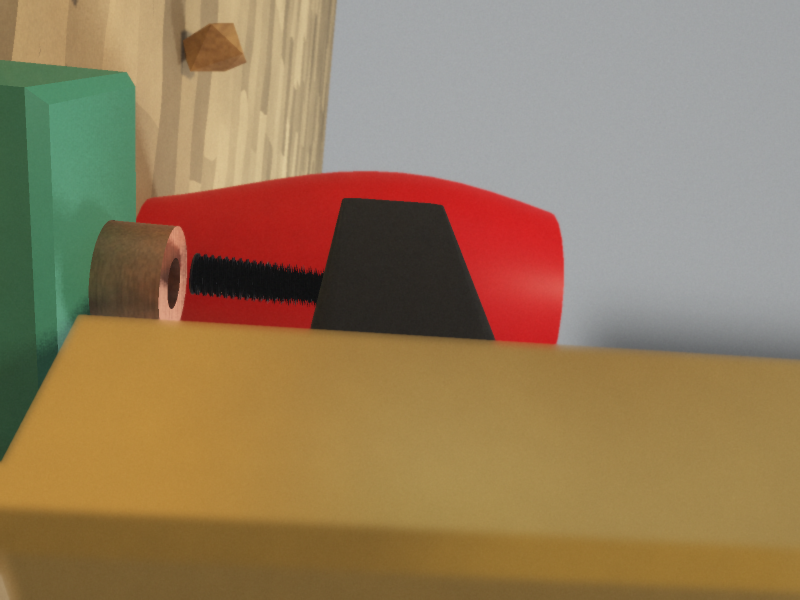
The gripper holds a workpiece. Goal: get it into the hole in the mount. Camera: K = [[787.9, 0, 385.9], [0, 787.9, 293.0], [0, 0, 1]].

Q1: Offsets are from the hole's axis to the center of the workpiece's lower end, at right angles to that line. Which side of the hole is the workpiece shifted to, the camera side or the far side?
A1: The far side, 3 mm.
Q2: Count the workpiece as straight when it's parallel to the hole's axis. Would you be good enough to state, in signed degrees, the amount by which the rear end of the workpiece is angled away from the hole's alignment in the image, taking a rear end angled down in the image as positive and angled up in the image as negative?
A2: +2°
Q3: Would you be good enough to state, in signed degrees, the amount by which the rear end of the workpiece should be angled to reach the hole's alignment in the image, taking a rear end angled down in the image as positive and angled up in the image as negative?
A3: -2°
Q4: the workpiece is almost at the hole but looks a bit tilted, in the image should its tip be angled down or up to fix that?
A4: its tip should be angled down.
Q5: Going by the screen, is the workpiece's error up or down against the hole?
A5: The error is up on the screen.
